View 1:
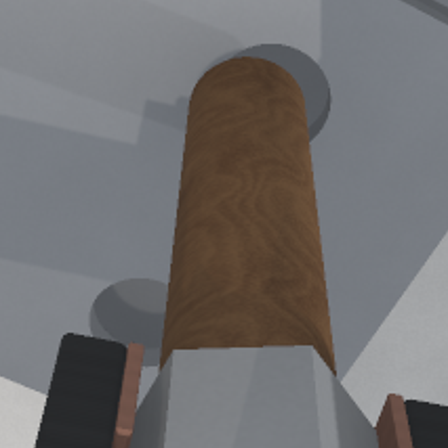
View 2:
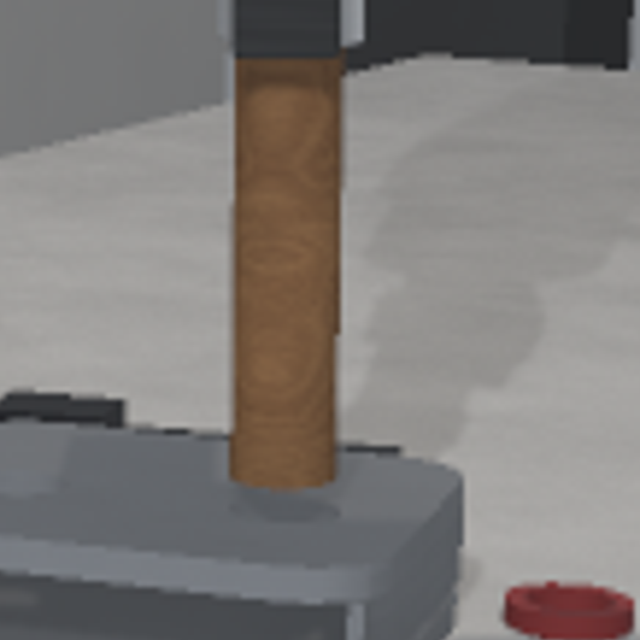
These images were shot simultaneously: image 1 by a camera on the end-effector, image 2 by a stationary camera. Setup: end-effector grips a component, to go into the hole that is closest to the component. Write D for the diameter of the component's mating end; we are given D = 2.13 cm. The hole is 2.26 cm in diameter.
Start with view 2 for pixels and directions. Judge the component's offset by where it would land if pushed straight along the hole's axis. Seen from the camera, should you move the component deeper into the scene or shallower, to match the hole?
Shallower
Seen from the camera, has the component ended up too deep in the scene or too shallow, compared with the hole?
Too deep
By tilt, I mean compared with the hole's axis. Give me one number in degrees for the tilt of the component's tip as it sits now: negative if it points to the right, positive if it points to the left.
-2°
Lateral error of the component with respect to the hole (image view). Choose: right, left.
Left
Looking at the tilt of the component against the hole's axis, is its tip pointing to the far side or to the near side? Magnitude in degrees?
far side, 1°
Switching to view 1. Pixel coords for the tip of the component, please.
(247, 111)
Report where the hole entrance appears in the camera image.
(270, 101)
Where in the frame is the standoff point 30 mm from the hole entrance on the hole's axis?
(271, 170)
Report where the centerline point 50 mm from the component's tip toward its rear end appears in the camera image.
(247, 258)
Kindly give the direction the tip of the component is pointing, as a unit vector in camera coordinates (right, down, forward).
[0.01, -0.51, 0.86]
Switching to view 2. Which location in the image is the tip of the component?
(282, 476)
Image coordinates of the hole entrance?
(284, 510)
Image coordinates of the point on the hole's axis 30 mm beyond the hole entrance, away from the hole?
(291, 362)
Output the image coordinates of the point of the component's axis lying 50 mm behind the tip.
(287, 229)
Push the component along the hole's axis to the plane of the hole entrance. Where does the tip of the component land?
(281, 505)
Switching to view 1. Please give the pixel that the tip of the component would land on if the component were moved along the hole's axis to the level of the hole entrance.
(247, 99)
